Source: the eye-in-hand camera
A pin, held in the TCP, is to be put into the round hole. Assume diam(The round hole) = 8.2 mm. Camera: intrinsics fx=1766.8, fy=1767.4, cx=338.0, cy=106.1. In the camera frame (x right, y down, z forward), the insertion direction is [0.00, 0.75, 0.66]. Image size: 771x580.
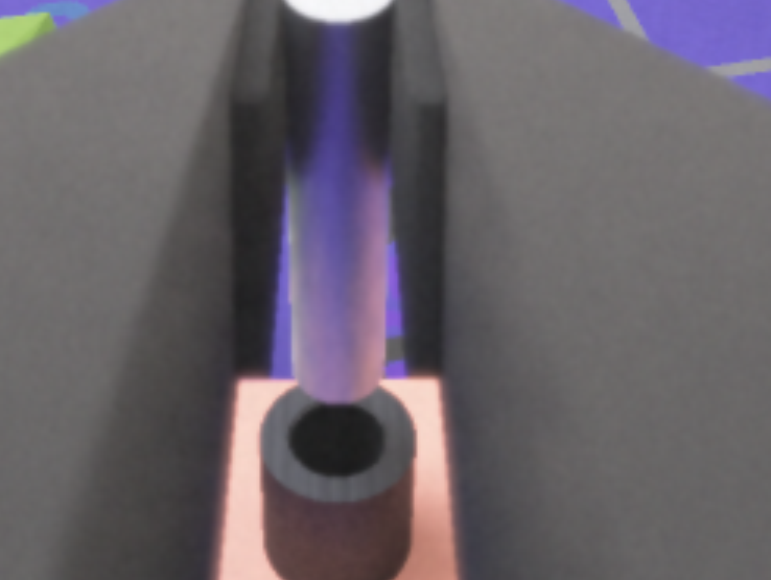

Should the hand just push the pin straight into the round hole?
Yes. It's lined up and straight, so guide it straight in.
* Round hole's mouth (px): [337, 436]
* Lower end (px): [338, 367]
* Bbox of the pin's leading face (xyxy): [292, 332, 384, 403]
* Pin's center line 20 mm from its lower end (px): [338, 195]
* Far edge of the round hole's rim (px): [338, 399]
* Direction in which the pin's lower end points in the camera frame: [0.00, 0.75, 0.66]
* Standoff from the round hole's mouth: 9.3 mm
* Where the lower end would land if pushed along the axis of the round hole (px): [338, 436]
